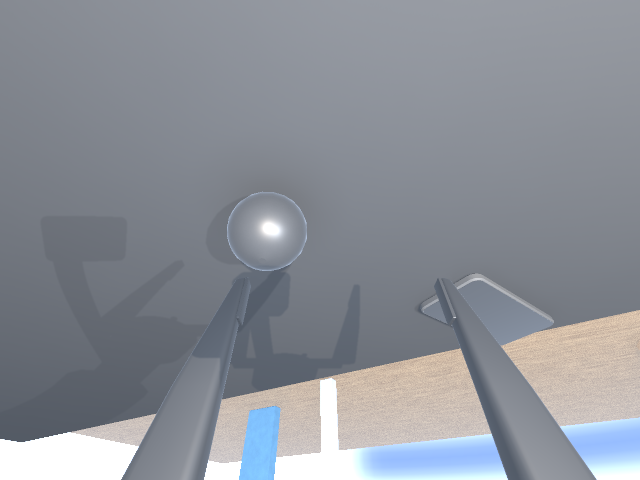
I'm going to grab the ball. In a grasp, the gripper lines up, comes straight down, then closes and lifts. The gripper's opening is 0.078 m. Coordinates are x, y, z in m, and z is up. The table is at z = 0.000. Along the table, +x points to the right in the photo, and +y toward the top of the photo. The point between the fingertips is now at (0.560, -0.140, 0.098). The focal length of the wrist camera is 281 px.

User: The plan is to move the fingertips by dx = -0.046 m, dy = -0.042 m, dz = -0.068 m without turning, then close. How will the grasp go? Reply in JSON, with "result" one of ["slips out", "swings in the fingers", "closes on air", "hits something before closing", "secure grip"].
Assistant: {"result": "secure grip"}

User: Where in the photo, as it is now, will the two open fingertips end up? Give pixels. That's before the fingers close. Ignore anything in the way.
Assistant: (211, 239) and (323, 240)

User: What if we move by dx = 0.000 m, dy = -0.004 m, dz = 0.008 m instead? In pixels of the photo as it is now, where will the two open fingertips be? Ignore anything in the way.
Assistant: (248, 302) and (438, 302)

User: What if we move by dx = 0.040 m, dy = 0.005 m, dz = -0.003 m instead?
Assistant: (344, 267) and (532, 267)
